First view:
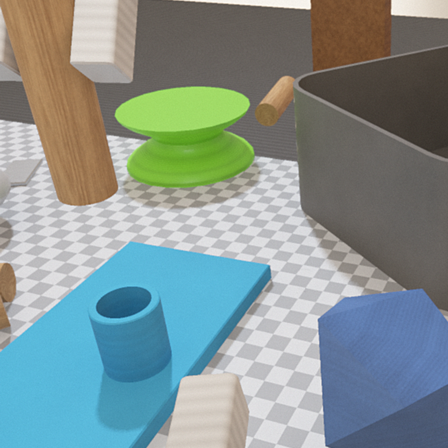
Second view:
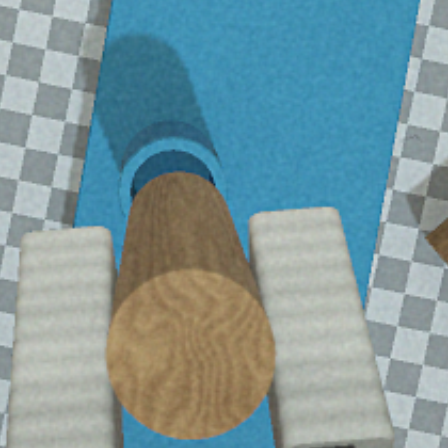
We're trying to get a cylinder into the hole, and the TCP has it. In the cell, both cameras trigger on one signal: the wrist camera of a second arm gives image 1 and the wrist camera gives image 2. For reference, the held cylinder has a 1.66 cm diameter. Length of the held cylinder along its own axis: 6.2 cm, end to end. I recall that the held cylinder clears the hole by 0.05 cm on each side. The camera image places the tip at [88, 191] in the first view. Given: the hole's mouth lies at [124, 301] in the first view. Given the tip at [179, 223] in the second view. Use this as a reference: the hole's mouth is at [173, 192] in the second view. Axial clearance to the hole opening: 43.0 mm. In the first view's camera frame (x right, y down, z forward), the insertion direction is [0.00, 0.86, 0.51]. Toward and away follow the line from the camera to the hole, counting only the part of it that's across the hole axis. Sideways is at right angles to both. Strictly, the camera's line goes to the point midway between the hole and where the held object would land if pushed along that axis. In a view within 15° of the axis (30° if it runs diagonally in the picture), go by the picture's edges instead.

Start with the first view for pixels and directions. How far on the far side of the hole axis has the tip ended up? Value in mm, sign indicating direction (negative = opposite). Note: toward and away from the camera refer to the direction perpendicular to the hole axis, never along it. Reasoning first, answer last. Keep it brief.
The first view: tip at [88, 191], hole at [124, 301]
The second view: tip at [179, 223], hole at [173, 192]
Let g be the gap along the axis, d the offset away from the first view's camera, and s the offset to the right in the first view
s ≈ -2.1 mm
In the first view it looks 33.5 mm out along the axis: 0.83 g + 0.56 d = 33.5
In the second view it looks 5.0 mm out along the axis: 0.21 g + 0.88 d + 0.43 s = 5.0
Solving: g = 42.7 mm, d = -3.5 mm
Answer: -3.5
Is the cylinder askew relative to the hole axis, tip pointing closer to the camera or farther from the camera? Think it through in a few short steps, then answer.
Tip at [88, 191]
50 mm back along its center line: [40, 13]
If it were straight, that would be at [42, 11]
The difference has a component of 1.5 px closer to the camera
At about 0.78 px/mm, that's 1.5 / 0.78 = 1.9 mm
Its tail end leans asin(1.9 / 50) = 2° that way, so its tip points farther from the camera
Answer: farther
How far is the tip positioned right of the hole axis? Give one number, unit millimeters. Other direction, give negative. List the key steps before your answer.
Tip at [88, 191], hole at [124, 301]
Gap along the axis ≈ 43.0 mm
Pushed straight in, it lands at [118, 309]
Its miss has a component of 7.0 px left
Scale that way ≈ 3.3 px/mm
Offset = 7.0 / 3.3 = 2.1 mm
Answer: -2.1
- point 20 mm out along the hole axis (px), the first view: [111, 250]
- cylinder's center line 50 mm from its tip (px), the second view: [187, 316]
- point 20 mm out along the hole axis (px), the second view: [175, 215]
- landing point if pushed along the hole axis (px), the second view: [172, 172]
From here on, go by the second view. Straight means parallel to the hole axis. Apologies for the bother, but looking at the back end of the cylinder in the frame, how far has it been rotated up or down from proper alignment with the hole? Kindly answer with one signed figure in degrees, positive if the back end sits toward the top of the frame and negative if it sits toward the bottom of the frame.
+2°
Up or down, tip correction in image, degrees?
Up 2°
